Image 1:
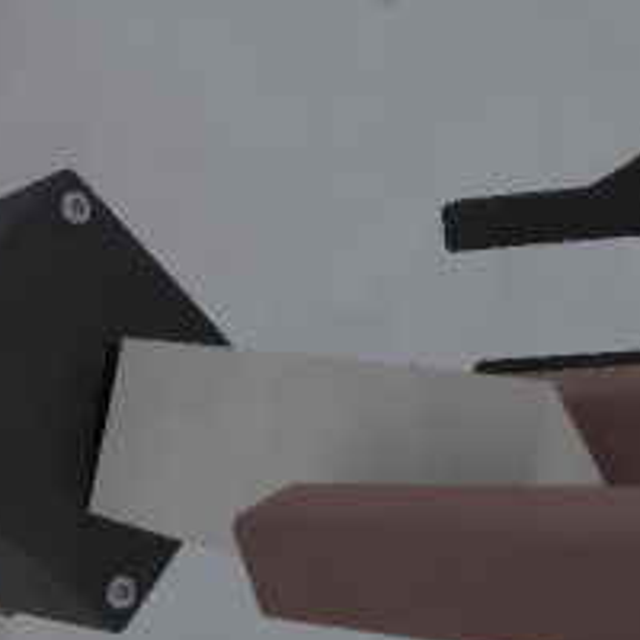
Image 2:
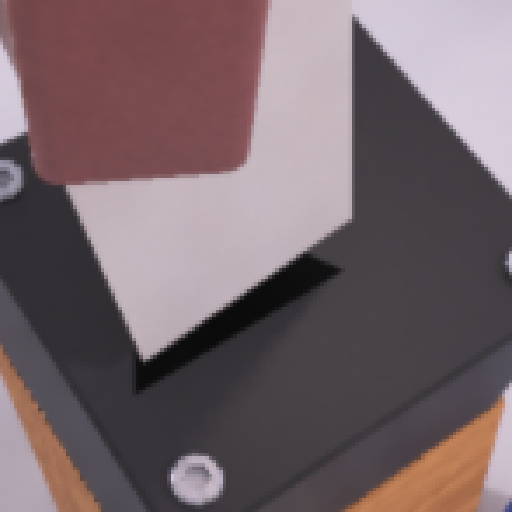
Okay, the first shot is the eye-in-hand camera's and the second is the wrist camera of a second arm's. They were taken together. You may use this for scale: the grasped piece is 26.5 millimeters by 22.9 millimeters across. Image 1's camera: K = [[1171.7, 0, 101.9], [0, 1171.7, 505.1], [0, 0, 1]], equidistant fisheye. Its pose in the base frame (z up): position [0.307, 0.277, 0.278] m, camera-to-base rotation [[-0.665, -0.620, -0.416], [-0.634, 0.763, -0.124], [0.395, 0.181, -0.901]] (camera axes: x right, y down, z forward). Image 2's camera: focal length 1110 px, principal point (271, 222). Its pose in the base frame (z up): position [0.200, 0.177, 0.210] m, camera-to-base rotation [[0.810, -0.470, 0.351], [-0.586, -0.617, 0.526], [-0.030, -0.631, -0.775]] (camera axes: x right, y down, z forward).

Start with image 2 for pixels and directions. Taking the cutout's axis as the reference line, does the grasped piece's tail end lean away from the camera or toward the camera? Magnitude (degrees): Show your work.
Tip at (210, 242)
10 mm back along its center line: (198, 195)
If it were straight, that would be at (214, 194)
The difference has a component of 1.3 px toward the camera
At about 8.68 px/mm, that's 1.3 / 8.68 = 0.1 mm
Its tail end leans asin(0.1 / 10) = 1° that way, so its tip points away from the camera
So: 1 degree toward
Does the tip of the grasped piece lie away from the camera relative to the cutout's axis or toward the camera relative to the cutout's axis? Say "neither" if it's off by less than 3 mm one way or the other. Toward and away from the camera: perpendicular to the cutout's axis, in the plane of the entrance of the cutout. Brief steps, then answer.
Image 2: tip at (210, 242), cutout at (204, 275)
Image 1: tip at (141, 432), cutout at (137, 433)
Let g be the gap along the axis, d the offset away from image 2's camera, and s the offset to the right in image 2
s ≈ 0.3 mm
In image 2 it looks 3.6 mm out along the axis: 0.45 g + 0.9 d = 3.6
In image 1 it looks 0.7 mm out along the axis: 0.55 g - 0.83 d - 0.12 s = 0.7
Solving: g = 4.2 mm, d = 1.9 mm
So: neither
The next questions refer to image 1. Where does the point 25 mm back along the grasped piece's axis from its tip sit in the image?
(248, 453)
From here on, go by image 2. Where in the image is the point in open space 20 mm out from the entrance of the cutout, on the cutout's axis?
(212, 180)
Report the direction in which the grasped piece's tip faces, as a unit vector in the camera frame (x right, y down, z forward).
[0.06, 0.48, 0.87]
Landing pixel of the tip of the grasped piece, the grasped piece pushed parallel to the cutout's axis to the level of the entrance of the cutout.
(208, 260)
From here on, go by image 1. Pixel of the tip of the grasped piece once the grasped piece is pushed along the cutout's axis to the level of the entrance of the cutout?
(127, 433)
